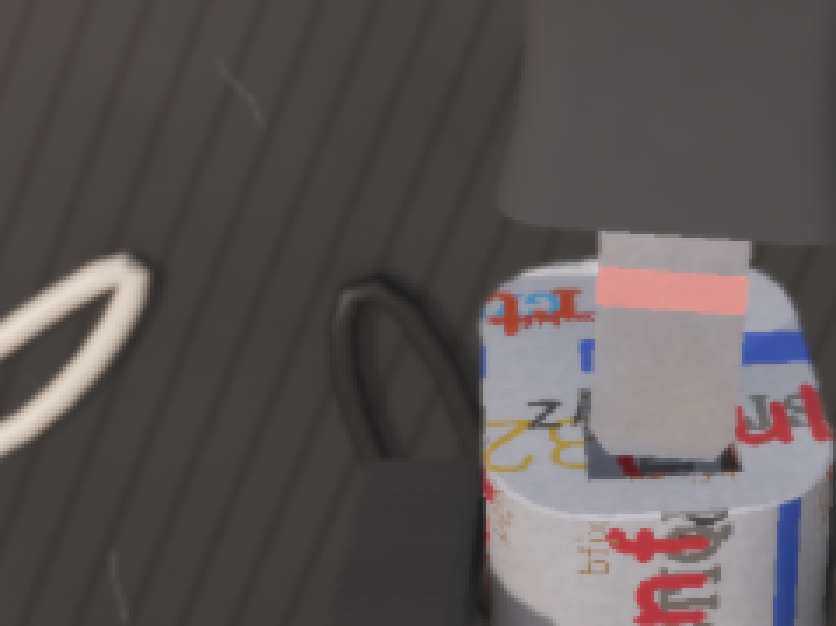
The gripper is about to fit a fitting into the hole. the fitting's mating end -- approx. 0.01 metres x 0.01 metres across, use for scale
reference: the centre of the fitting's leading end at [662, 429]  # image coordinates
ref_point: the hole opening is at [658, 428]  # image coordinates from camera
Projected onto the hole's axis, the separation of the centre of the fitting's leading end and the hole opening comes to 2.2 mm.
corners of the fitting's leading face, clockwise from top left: [613, 400], [713, 407], [712, 461], [607, 453]
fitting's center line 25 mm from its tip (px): [684, 106]
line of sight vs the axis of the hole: 53.4°
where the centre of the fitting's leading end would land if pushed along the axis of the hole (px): [661, 455]
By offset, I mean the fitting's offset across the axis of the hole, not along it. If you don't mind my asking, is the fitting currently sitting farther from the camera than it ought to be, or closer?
closer
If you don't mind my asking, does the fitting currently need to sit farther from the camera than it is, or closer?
farther
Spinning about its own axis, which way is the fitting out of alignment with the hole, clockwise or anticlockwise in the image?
It's out clockwise.
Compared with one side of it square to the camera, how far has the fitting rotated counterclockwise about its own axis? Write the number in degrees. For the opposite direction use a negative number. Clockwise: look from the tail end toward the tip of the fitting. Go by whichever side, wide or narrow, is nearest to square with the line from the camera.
0.1
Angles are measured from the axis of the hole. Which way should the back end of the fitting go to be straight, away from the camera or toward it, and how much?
Toward the camera, 5.8 degrees.
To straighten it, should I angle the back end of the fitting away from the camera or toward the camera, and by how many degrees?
Toward the camera, 5.8 degrees
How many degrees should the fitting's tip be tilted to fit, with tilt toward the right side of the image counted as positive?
2.8°
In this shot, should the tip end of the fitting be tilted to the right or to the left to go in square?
It should be tilted to the right.
